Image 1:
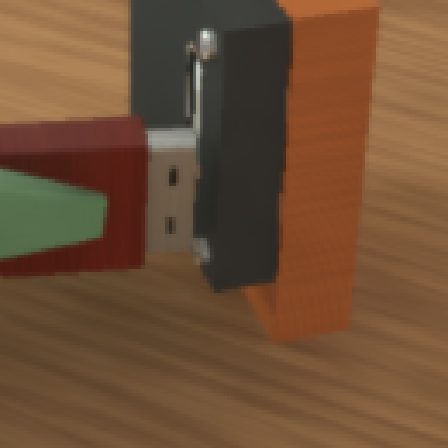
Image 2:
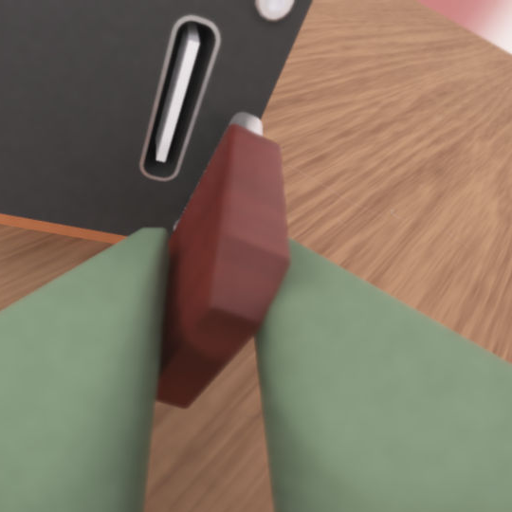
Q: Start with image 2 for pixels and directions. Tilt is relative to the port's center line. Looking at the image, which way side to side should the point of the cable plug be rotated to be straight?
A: Left
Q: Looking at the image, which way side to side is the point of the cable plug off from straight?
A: Right
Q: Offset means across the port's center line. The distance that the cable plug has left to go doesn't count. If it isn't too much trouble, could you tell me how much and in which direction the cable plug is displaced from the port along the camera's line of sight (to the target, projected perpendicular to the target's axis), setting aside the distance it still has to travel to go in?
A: 12.1 mm away from the camera
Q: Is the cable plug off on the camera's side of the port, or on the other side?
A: the other side
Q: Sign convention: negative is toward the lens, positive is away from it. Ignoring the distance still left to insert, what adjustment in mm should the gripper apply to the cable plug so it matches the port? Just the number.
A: -12.1
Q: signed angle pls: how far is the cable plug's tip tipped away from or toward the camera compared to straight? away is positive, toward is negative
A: +4°
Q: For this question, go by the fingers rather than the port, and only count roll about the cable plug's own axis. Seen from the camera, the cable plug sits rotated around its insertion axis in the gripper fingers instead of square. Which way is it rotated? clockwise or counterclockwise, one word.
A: clockwise
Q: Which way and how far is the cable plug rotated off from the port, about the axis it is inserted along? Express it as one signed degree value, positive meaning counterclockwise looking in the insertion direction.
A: -6°
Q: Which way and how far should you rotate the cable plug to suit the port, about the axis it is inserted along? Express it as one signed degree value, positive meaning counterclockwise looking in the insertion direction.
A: +6°
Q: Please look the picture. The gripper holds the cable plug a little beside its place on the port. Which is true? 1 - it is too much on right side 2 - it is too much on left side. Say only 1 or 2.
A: 1
